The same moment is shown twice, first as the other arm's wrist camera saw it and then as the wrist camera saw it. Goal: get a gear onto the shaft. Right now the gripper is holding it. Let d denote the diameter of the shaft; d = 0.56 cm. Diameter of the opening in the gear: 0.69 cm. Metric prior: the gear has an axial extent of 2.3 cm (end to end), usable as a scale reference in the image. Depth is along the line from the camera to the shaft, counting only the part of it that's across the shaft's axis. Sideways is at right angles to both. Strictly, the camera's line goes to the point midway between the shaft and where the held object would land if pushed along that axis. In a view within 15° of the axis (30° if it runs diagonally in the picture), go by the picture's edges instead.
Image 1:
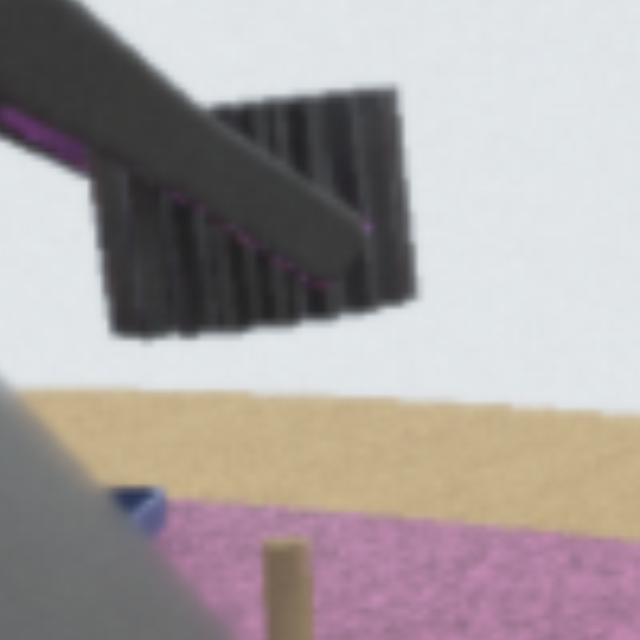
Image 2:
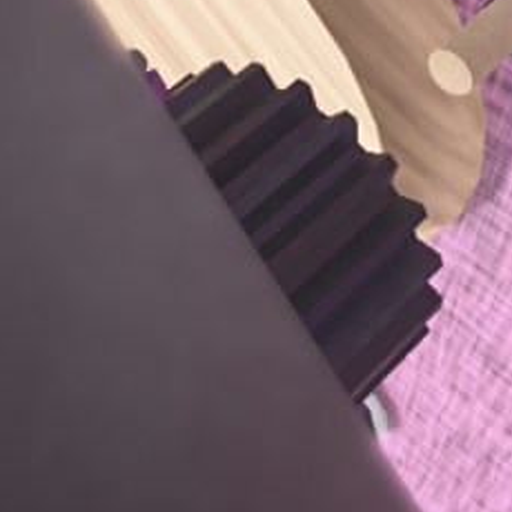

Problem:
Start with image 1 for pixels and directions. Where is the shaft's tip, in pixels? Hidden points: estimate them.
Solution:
(285, 540)
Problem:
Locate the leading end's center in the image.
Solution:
(264, 312)
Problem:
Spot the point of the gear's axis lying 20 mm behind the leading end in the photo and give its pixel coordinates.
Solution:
(243, 132)
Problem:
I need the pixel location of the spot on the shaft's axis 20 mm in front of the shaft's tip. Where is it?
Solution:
(277, 364)
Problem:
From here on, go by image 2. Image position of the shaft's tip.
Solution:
(450, 72)
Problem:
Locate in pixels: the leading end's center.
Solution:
(295, 213)
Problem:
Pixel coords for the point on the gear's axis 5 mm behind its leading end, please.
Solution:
(262, 242)
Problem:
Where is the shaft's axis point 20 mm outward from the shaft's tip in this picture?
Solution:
(327, 179)
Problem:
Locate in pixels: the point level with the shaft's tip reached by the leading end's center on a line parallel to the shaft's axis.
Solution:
(457, 70)
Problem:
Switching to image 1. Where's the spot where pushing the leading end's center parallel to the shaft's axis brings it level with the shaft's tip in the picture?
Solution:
(275, 542)
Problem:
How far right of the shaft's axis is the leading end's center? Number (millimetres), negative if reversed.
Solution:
-1.2
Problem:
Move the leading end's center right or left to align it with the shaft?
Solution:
Right
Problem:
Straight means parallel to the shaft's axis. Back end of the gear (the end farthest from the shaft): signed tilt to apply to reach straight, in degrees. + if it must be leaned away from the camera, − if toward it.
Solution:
2°
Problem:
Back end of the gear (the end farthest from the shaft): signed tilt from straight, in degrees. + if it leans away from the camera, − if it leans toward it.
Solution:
-2°
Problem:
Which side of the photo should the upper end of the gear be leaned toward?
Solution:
The right.
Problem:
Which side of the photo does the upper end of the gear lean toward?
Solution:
The left.
